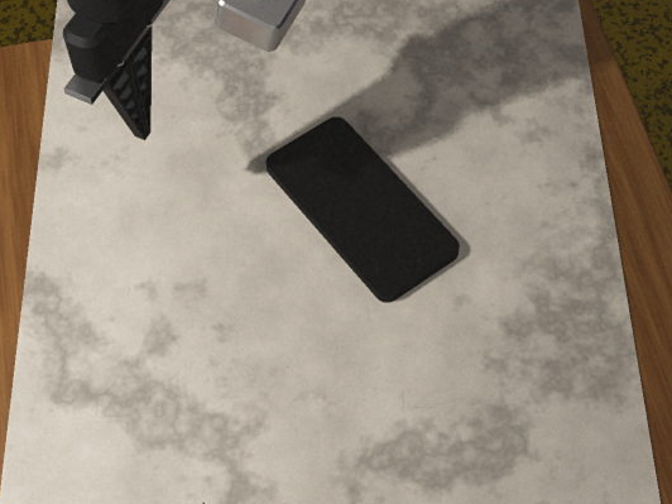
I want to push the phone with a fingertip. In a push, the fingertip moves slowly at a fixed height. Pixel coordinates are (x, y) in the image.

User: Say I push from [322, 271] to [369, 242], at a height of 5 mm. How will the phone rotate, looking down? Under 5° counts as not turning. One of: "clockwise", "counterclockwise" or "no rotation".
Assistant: counterclockwise
